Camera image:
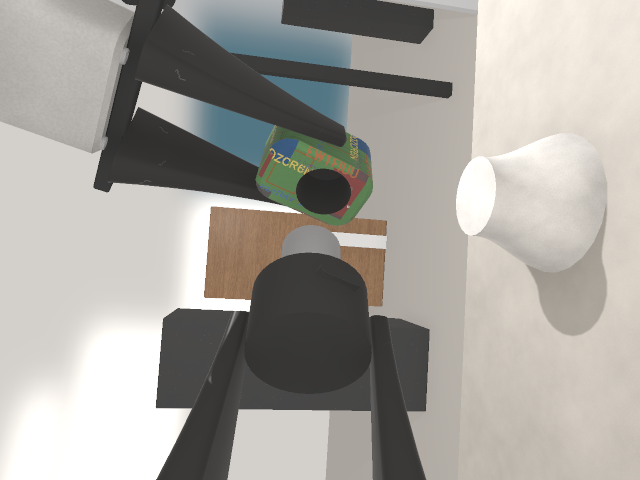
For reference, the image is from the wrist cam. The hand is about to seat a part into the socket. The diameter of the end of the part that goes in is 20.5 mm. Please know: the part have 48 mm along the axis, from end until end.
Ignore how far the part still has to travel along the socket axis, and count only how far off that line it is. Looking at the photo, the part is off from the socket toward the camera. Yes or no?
No
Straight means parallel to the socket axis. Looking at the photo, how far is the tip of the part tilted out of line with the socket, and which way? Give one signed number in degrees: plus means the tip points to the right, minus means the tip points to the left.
-2.3°
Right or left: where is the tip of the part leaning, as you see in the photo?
left
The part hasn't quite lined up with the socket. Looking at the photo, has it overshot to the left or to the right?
It has overshot to the left.
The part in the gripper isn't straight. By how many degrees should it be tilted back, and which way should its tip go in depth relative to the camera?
3.1°, tip toward the camera
